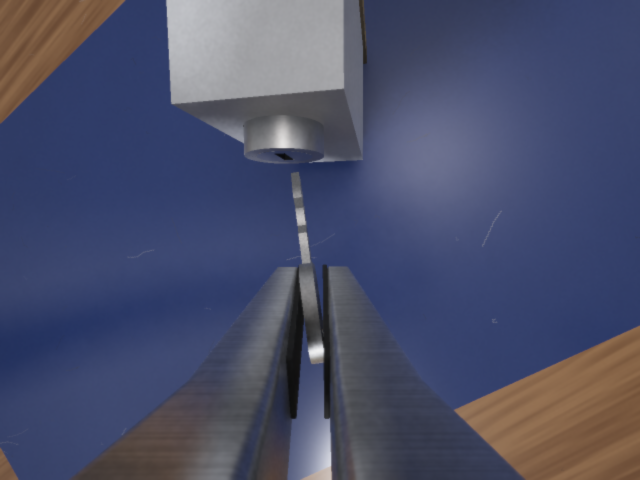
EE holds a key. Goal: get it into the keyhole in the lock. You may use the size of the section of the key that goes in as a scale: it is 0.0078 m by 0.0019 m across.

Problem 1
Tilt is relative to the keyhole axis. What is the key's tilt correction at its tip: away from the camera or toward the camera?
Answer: The tip needs 13° toward the camera.

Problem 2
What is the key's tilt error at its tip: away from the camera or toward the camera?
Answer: The tip is off by 13° away from the camera.

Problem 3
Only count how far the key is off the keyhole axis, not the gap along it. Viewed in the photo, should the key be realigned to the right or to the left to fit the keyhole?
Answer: Left

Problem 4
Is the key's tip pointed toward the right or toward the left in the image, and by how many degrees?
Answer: Toward the left, 6°

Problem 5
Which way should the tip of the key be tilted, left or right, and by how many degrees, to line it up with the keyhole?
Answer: Right, 6 degrees

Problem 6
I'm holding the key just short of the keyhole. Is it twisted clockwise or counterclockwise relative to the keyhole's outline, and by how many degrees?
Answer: Clockwise, 10 degrees.

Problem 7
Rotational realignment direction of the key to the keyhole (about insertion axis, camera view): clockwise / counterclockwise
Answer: counterclockwise
